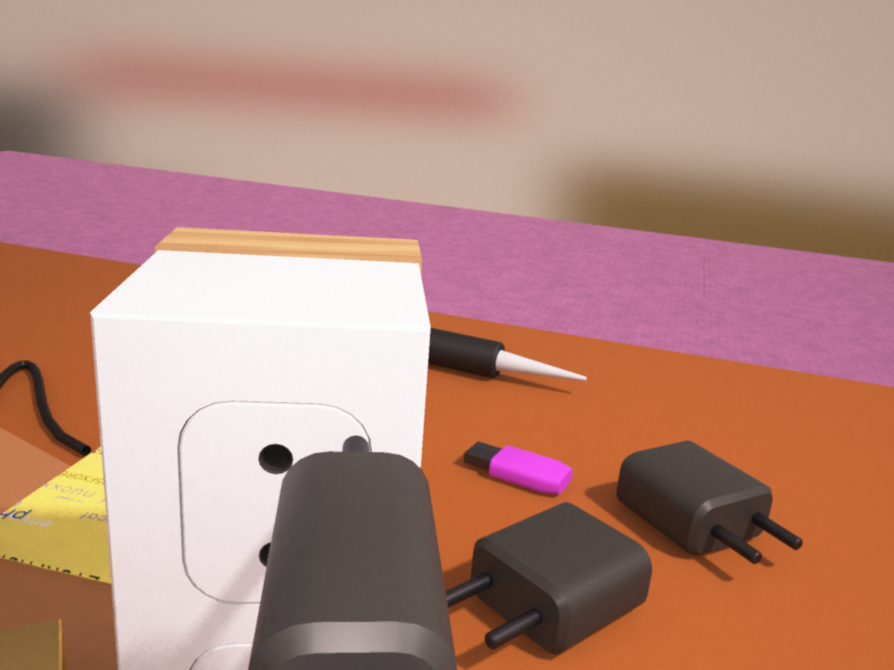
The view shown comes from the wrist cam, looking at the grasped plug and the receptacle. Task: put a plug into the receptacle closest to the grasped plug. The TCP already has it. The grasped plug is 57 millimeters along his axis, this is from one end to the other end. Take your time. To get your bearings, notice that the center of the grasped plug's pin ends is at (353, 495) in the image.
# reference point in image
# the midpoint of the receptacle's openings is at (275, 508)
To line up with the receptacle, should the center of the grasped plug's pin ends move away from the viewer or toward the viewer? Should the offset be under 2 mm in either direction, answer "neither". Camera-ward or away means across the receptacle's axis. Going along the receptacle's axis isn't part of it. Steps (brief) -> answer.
Tip at (353, 495), receptacle at (275, 508)
Gap along the axis ≈ 1.7 mm
Pushed straight in, it lands at (354, 490)
Its miss has a component of 26.3 px toward the viewer
Scale that way ≈ 5.12 px/mm
Offset = 26.3 / 5.12 = 5.1 mm
So: away
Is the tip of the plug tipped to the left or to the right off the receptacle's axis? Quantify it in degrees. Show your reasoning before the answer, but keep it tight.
Tip at (353, 495)
30 mm back along its center line: (352, 613)
If it were straight, that would be at (347, 612)
The difference has a component of 4.8 px to the right
At about 7.47 px/mm, that's 4.8 / 7.47 = 0.6 mm
Its rear end leans asin(0.6 / 30) = 1° that way, so its tip points to the left
So: 1° left
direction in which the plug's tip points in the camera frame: [-0.10, -0.34, 0.94]
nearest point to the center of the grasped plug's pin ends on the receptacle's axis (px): (274, 513)
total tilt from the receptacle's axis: 1°
